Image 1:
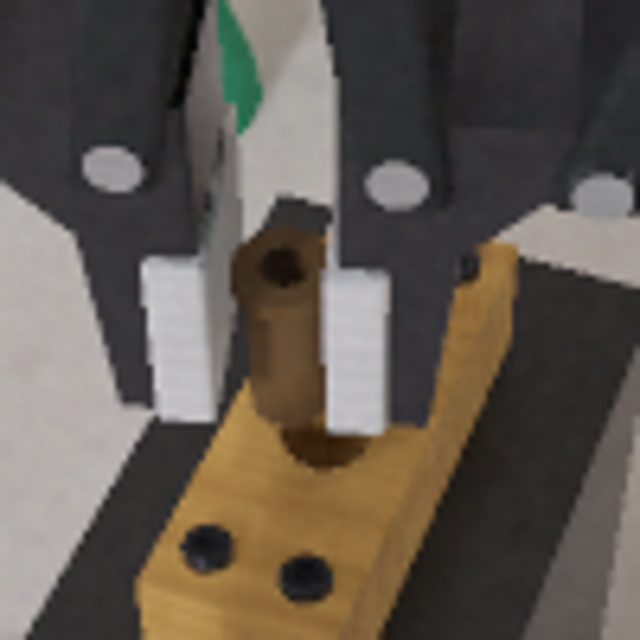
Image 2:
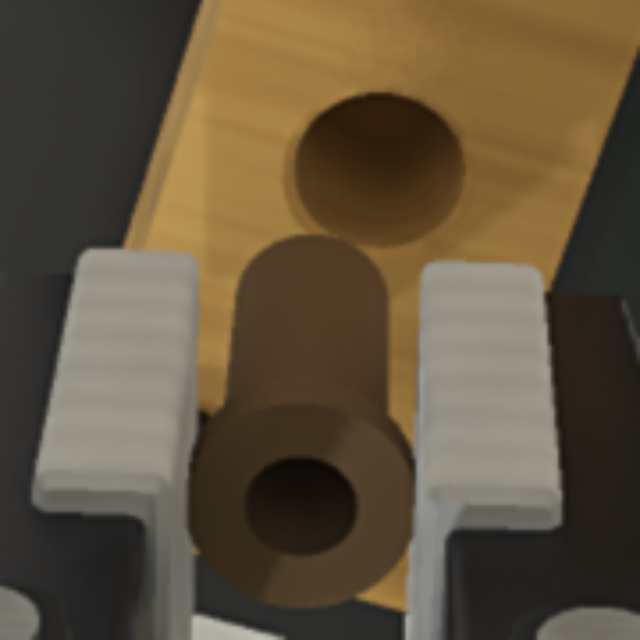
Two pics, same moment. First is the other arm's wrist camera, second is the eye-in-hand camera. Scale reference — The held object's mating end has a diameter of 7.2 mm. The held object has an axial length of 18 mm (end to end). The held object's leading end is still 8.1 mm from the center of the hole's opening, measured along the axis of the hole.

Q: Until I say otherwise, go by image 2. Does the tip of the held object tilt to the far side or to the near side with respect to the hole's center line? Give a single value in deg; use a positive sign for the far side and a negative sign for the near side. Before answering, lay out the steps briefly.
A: If it were straight, the held object would be seen about 28° from end-on
It's seen about 28° from end-on
Its tail end leans 28 - 28 = 0°
Answer: 0
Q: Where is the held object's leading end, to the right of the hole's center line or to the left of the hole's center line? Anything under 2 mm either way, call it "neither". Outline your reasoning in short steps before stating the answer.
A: Tip at x=312, y=303, hole at x=379, y=175
Gap along the axis ≈ 8.1 mm
Pushed straight in, it lands at x=316, y=225
Its miss has a component of 60.8 px left
Scale that way ≈ 20.57 px/mm
Offset = 60.8 / 20.57 = 3.0 mm
Answer: left
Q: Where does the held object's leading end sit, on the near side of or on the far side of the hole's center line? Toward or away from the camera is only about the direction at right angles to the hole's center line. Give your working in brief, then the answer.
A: Image 2: tip at x=312, y=303, hole at x=379, y=175
Image 1: tip at x=289, y=398, hole at x=324, y=432
Let g be the gap along the axis, d the offset away from image 2's camera, and s the offset to the right in image 2
s ≈ -3.0 mm
In image 2 it looks 6.0 mm out along the axis: 0.44 g + 0.9 d + 0.02 s = 6.0
In image 1 it looks 3.3 mm out along the axis: 0.64 g - 0.76 d - 0.09 s = 3.3
Solving: g = 8.1 mm, d = 2.8 mm
Answer: far side
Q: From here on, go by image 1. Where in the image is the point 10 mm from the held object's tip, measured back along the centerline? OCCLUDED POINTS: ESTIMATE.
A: x=287, y=326
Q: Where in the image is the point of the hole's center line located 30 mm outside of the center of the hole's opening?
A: x=321, y=210
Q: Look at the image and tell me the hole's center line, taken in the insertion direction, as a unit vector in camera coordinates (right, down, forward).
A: [0.03, 0.63, 0.77]
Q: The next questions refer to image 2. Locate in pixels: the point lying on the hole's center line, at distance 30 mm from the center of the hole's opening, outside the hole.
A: x=373, y=507
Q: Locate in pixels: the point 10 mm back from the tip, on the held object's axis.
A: x=306, y=413
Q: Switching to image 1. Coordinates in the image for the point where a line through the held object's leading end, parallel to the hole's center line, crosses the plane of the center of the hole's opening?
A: x=291, y=452
